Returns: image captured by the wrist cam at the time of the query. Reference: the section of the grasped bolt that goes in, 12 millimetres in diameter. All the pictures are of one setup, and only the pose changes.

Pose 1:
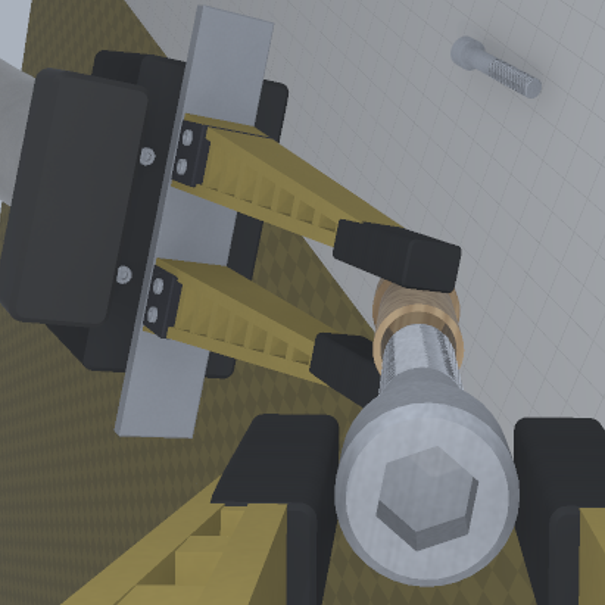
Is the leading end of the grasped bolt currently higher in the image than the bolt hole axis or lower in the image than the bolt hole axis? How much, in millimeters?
0.0 mm
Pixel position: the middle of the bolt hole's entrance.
(418, 349)
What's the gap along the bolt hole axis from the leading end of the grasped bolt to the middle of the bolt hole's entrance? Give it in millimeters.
Can't tell exactly when looking along the axis: roughly 0 to 19 mm. A look from the side would help.

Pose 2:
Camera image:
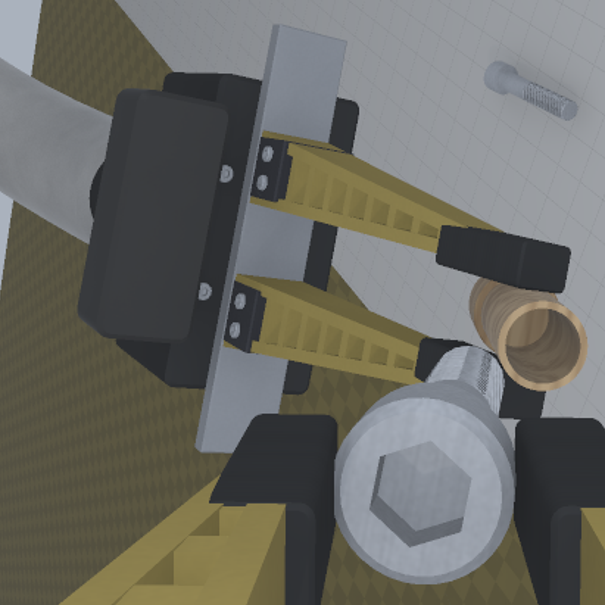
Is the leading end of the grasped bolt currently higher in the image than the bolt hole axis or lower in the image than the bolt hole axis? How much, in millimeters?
4.1 mm lower
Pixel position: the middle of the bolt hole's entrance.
(542, 346)
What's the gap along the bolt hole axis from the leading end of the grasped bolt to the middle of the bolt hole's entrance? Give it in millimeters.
Can't tell exactly when looking along the axis: roughly 3 to 23 mm. A look from the side would help.

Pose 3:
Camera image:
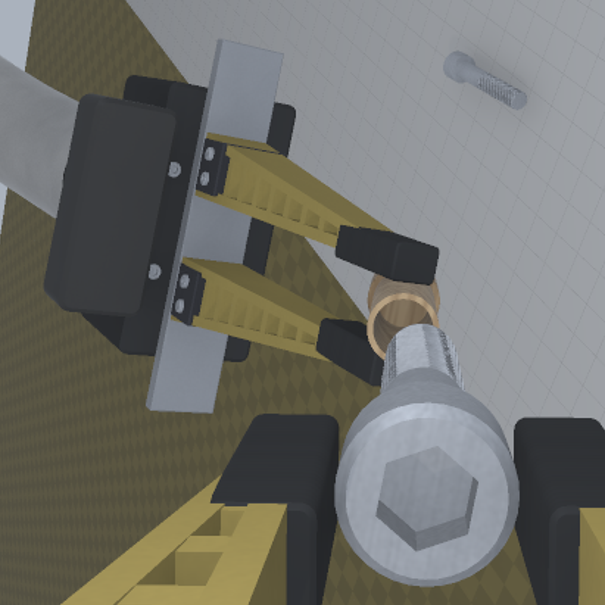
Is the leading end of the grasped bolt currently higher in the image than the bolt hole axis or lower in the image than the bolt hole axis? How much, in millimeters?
4.7 mm higher
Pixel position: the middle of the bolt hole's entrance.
(403, 329)
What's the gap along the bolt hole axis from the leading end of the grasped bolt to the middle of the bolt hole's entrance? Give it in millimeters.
Can't tell exactly when looking along the axis: roughly 46 to 71 mm. A look from the side would help.

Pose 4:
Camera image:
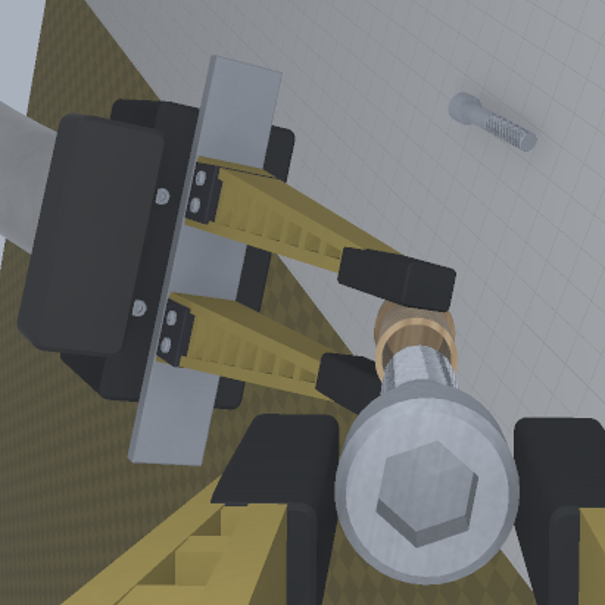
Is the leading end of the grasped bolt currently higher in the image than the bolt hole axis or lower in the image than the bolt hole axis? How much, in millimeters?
0.1 mm higher
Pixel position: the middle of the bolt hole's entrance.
(416, 359)
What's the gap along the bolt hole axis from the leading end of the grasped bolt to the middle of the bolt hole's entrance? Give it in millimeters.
Can't tell exactly when looking along the axis: roughly 17 to 39 mm. A look from the side would help.
